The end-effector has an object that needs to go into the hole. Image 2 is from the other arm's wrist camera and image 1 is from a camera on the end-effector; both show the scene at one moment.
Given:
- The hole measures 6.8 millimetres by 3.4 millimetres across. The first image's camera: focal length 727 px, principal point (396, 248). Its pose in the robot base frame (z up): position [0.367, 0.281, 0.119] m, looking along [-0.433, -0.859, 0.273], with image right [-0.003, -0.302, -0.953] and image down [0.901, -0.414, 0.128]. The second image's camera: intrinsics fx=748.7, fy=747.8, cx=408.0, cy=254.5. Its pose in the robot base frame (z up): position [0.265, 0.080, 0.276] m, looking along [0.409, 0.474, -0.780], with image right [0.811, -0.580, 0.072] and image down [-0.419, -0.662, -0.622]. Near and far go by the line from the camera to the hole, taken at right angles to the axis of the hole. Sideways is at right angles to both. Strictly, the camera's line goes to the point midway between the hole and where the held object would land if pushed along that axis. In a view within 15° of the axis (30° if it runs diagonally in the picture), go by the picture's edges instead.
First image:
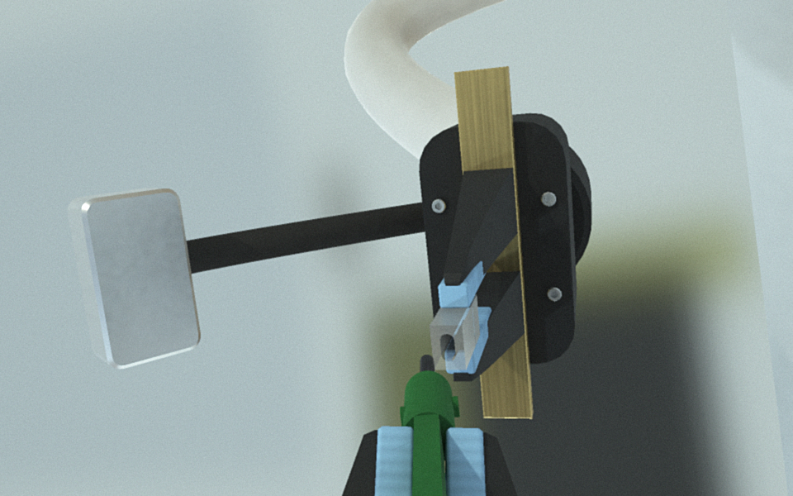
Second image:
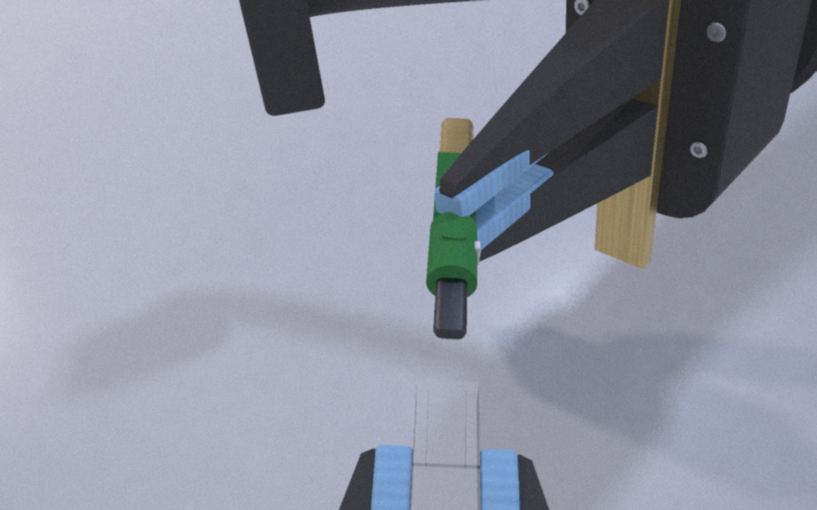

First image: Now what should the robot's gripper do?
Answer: Swing the object's rear end 11.1 degrees left and 5.4 degrees farther from the camera, pivoting on its tip. Move the object 2.1 mm right and 1.5 mm closer to the camera. Then guide it straight in.
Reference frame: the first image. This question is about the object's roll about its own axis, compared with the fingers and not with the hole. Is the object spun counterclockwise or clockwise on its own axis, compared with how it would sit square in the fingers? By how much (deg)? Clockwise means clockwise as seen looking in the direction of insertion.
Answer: Counterclockwise, 7.6 degrees
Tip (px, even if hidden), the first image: (427, 366)
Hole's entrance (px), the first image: (447, 347)
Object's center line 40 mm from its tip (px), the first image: (429, 461)
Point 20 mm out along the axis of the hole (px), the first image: (430, 383)
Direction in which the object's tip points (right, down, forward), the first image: [0.03, -0.24, 0.97]
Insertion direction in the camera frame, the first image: [0.25, -0.24, 0.94]
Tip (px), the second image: (449, 334)
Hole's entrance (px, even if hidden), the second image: (447, 391)
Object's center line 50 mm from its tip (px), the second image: (455, 183)
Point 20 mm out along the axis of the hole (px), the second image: (448, 299)
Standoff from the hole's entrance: 10.4 mm
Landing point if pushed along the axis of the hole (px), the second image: (448, 384)
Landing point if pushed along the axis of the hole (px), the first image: (437, 348)
